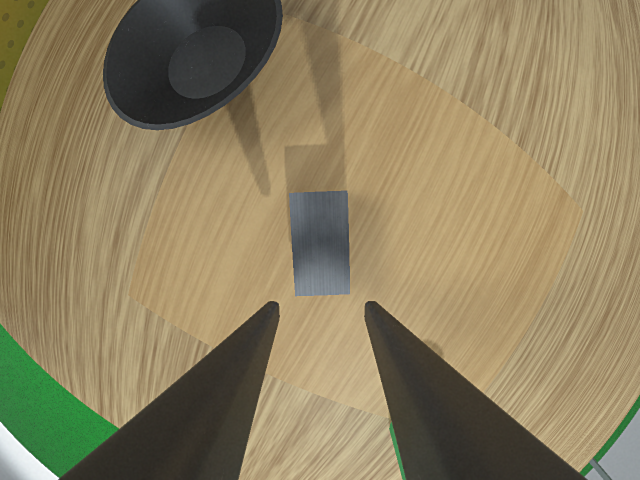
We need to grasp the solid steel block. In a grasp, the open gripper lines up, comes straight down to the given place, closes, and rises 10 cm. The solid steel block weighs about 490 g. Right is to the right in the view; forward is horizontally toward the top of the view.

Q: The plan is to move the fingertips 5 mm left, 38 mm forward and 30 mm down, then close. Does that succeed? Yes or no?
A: No

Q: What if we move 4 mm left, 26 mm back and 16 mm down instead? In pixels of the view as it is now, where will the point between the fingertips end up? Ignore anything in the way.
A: (315, 340)

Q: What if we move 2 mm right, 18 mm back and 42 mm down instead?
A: (325, 310)

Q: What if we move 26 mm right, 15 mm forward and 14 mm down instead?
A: (372, 273)

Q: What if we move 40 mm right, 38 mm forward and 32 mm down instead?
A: (390, 226)

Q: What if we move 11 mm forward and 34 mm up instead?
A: (322, 321)

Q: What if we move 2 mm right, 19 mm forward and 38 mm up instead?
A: (328, 305)

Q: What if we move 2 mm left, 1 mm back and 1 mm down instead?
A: (317, 312)
